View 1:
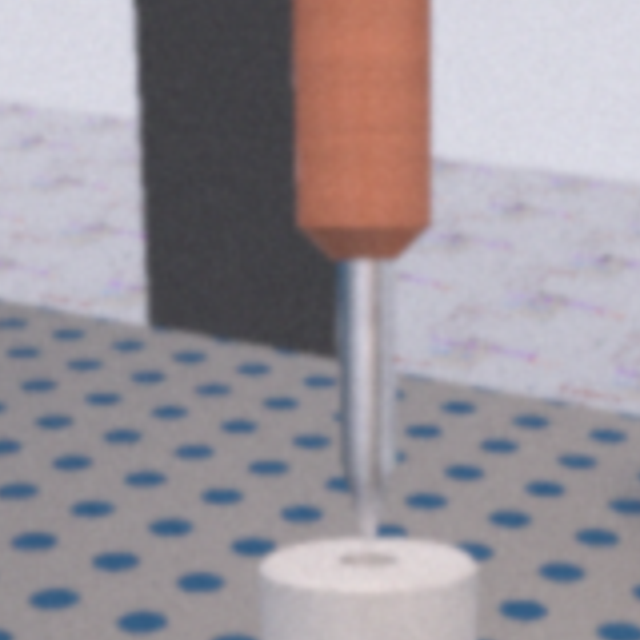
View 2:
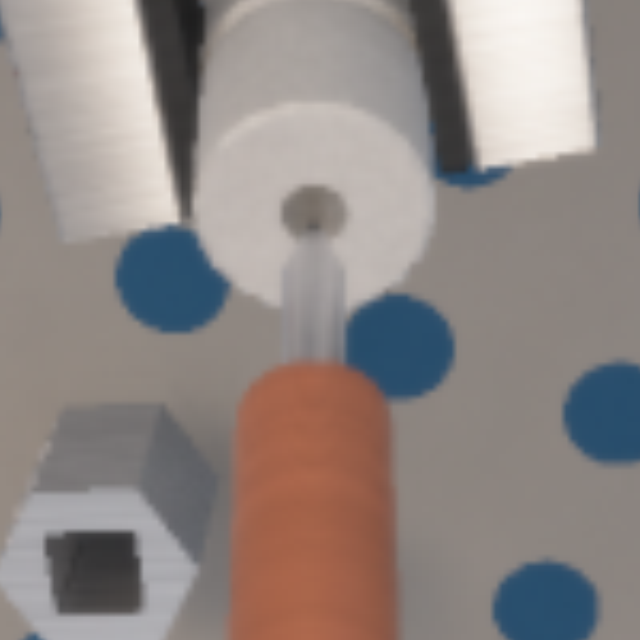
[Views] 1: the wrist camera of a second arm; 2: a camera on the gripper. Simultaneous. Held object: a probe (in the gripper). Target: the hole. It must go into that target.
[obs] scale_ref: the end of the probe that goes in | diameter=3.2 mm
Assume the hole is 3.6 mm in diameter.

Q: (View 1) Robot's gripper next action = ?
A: It's lined up and straight, so push it straight in.
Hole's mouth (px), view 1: (368, 559)
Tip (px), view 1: (369, 542)
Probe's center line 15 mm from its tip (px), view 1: (366, 284)
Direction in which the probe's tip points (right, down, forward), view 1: [0.00, 0.96, 0.27]
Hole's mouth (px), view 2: (314, 214)
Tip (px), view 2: (313, 224)
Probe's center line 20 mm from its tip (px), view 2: (314, 446)
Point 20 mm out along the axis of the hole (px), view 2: (314, 432)
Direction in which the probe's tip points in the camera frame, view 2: [-0.04, -0.68, 0.74]
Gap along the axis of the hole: 1 mm
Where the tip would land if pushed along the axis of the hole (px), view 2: (313, 214)
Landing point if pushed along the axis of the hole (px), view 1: (369, 559)
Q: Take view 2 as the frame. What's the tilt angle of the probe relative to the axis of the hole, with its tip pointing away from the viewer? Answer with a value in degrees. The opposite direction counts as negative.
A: 0
